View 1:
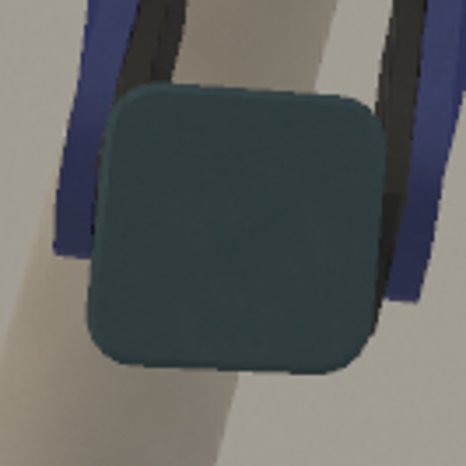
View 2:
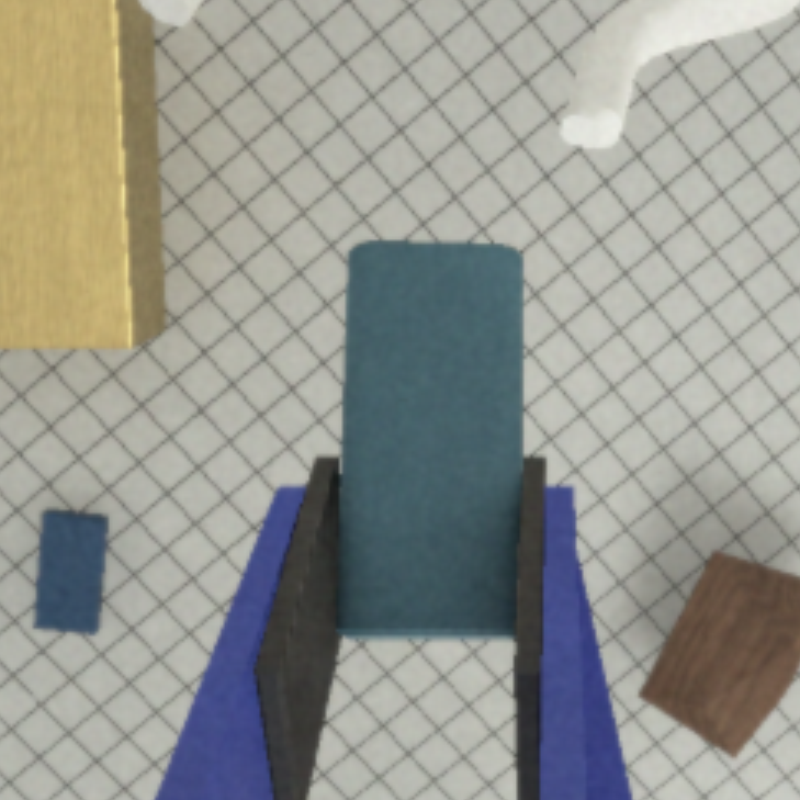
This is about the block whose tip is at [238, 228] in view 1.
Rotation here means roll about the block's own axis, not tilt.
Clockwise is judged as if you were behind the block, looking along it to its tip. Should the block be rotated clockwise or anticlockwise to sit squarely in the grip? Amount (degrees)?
anticlockwise, 4 degrees
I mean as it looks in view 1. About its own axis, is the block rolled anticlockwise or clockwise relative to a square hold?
anticlockwise
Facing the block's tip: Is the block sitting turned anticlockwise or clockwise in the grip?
anticlockwise
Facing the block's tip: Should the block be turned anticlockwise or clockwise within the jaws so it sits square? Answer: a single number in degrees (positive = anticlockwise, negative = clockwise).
-4
